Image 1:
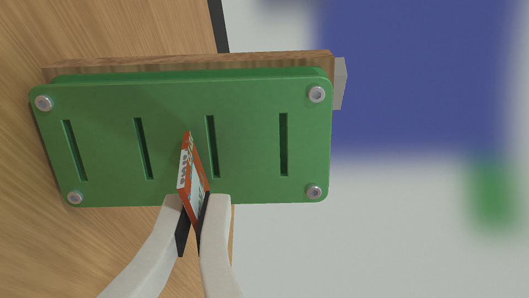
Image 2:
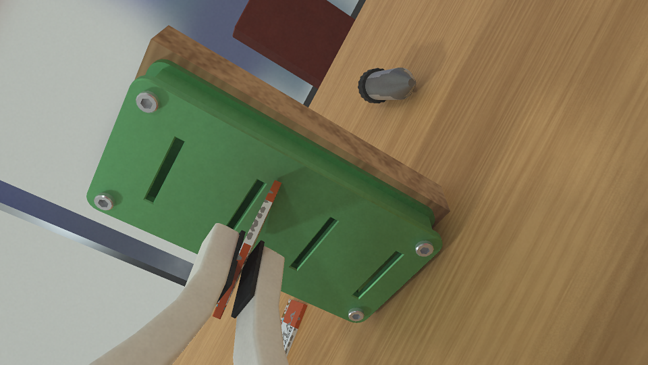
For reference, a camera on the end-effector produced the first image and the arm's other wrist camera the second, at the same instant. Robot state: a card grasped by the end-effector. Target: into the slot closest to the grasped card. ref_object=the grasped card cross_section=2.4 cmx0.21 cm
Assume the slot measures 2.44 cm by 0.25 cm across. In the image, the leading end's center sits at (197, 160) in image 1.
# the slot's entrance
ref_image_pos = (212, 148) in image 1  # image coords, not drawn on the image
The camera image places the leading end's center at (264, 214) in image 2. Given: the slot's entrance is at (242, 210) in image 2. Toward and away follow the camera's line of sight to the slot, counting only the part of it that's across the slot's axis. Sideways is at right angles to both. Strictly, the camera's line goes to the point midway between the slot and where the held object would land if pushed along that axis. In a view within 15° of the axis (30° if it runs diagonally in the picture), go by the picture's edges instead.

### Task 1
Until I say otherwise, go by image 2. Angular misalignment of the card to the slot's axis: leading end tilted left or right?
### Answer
right

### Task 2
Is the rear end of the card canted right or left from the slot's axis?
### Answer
left

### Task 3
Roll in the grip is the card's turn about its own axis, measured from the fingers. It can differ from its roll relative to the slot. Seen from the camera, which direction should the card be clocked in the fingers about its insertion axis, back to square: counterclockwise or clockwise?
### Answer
clockwise
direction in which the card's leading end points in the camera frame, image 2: [0.11, -0.42, 0.90]
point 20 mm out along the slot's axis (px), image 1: (202, 177)
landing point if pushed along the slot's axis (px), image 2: (264, 210)
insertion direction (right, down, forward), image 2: [0.02, -0.55, 0.83]

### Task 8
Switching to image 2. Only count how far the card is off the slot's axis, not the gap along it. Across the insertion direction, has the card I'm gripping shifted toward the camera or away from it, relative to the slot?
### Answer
It has shifted toward the camera.

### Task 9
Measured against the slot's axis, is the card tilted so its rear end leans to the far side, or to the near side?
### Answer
near side
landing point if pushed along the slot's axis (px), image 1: (198, 158)
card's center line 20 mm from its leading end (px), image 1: (195, 194)
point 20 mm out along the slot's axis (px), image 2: (228, 257)

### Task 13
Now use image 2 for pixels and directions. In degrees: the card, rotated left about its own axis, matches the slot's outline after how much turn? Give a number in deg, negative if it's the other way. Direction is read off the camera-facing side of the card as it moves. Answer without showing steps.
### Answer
-9

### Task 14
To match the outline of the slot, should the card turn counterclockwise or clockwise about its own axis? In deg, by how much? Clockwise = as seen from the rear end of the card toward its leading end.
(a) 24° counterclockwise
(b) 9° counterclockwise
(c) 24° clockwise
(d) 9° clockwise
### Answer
d

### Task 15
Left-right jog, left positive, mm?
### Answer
6 mm

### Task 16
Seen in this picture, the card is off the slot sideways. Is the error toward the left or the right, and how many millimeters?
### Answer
Toward the right, 6 mm

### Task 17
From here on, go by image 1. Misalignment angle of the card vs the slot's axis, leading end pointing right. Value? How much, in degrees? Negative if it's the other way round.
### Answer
-10

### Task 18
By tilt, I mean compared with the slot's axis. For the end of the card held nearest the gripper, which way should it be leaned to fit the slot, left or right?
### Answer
left
